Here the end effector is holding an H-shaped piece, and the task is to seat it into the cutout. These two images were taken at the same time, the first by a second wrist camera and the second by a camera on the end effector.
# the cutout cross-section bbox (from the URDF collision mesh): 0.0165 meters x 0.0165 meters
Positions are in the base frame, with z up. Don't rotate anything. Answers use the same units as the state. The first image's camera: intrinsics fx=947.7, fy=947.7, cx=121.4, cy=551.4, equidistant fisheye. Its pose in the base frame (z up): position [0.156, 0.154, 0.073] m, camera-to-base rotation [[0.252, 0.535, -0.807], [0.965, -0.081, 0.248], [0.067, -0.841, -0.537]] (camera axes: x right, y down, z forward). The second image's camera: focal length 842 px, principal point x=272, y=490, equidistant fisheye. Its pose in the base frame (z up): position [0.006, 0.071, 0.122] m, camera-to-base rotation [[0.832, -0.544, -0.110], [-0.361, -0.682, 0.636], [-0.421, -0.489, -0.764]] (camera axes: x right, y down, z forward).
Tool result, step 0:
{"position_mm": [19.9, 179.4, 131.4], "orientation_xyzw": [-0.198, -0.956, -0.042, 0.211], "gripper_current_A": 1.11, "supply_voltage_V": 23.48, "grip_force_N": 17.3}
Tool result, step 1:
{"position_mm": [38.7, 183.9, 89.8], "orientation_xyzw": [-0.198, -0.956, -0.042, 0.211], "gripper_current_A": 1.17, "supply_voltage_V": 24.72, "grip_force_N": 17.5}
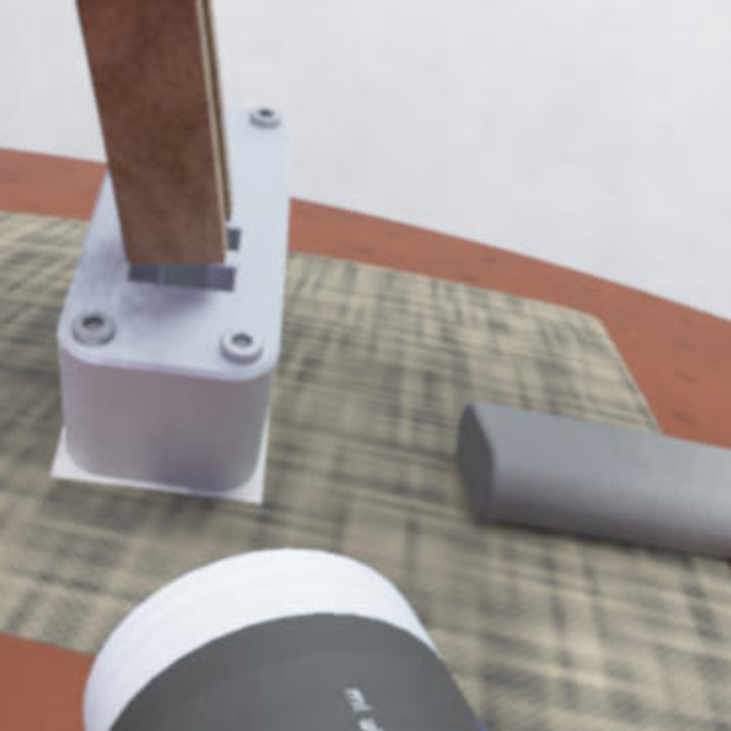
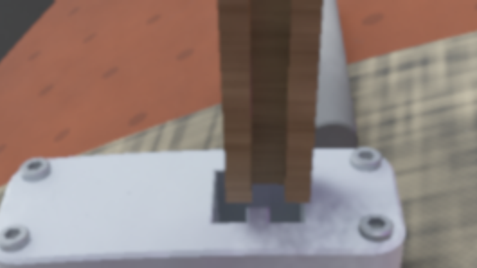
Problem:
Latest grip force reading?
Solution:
17.5 N

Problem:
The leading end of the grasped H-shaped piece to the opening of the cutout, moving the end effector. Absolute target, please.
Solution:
[35.6, 185.8, 86.6]

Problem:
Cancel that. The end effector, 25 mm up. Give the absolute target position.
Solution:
[38.7, 183.9, 114.8]

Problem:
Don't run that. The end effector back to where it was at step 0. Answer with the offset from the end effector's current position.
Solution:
[-18.8, -4.5, 41.6]
